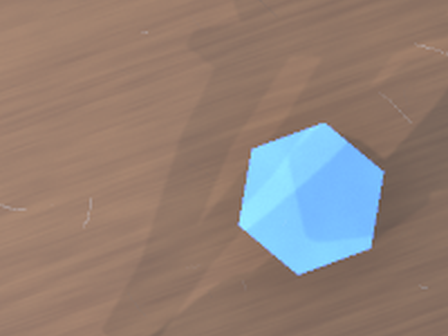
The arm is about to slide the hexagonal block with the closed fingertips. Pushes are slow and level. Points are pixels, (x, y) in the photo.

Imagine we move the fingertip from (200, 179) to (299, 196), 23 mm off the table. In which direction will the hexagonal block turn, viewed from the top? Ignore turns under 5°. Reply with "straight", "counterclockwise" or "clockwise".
straight
